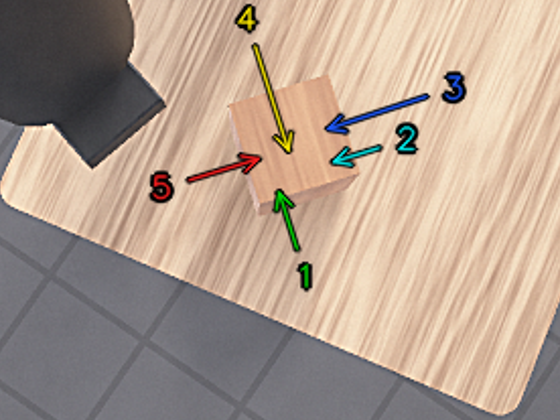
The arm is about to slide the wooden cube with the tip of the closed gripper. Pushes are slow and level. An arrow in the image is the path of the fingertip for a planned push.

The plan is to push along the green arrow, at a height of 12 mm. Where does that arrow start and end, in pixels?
From (297, 249) to (279, 192)

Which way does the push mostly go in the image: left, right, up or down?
up

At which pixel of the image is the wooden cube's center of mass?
(291, 149)

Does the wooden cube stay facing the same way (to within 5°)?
No.
